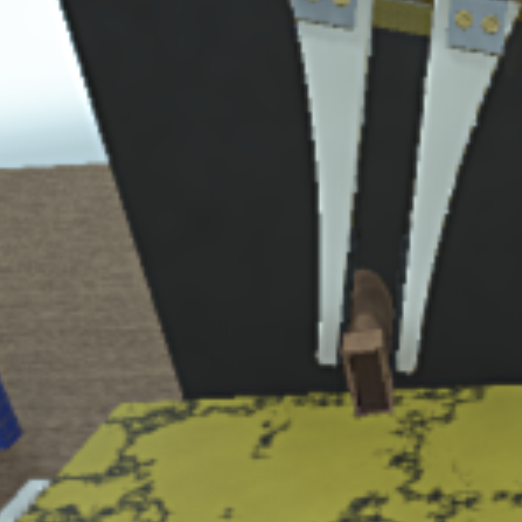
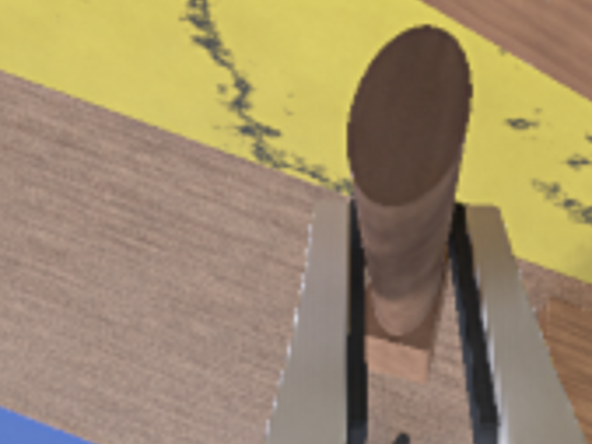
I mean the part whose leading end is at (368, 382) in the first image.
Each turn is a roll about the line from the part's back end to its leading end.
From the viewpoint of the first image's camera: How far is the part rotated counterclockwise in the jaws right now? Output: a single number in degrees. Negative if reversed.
14.9

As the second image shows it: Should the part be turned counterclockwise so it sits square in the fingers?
yes

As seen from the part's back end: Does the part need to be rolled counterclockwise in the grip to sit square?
yes

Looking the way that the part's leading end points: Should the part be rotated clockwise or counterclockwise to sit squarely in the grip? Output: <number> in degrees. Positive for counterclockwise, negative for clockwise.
14.9
